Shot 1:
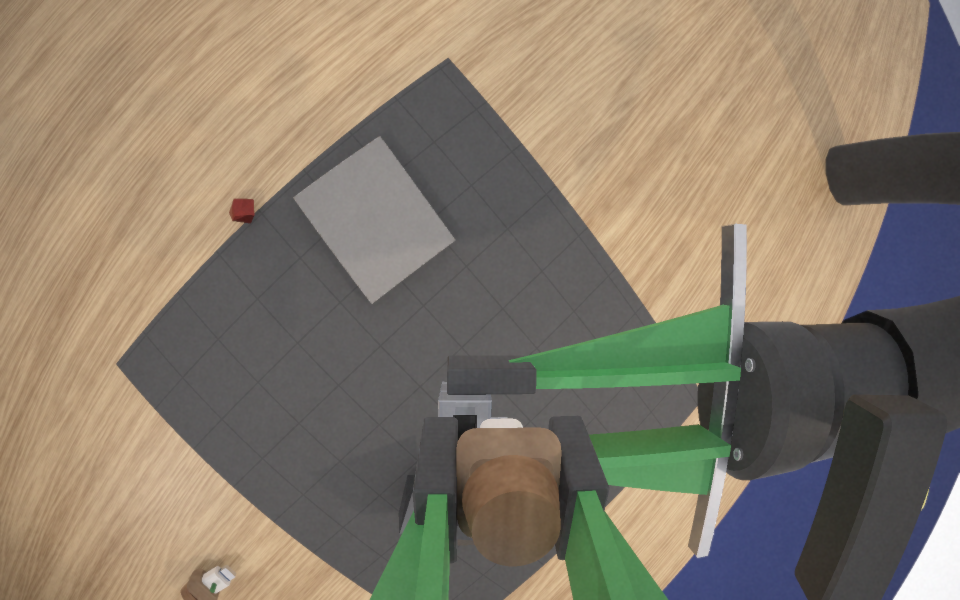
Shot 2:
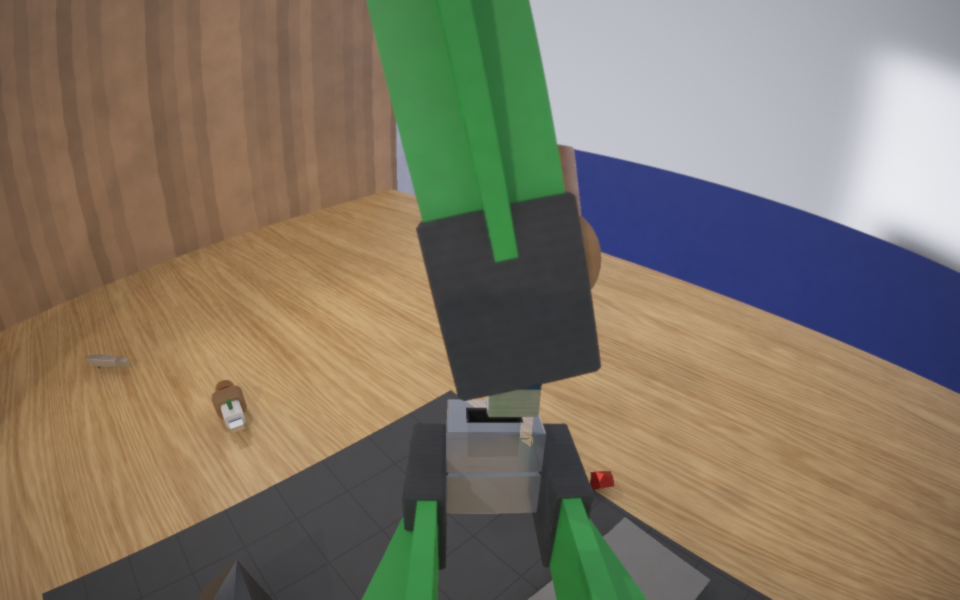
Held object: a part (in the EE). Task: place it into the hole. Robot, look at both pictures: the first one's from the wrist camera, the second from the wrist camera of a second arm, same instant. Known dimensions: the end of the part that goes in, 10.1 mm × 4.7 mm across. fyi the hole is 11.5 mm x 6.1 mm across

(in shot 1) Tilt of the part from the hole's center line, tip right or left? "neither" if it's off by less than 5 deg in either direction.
neither
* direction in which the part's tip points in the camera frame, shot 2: [-0.03, 0.96, 0.26]
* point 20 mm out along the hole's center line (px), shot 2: [498, 331]
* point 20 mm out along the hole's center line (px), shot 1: [464, 461]

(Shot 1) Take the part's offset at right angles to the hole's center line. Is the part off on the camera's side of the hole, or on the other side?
the camera's side

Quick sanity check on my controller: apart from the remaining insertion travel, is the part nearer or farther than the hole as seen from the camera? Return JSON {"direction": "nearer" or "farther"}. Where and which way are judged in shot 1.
{"direction": "nearer"}
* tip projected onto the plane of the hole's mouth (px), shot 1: [497, 426]
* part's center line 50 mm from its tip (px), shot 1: [515, 526]
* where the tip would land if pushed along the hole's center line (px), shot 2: [510, 437]
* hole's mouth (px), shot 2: [493, 414]

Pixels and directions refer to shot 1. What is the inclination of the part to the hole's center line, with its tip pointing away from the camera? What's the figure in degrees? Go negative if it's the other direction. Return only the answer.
0
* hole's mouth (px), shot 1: [464, 434]
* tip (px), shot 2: [512, 411]
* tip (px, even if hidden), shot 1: [498, 433]
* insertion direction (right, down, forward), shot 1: [-0.03, -0.07, 1.00]

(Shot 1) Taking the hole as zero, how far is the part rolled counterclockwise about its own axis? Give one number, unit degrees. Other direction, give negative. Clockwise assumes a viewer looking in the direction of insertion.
0

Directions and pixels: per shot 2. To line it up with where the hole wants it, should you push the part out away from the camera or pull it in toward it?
Push out
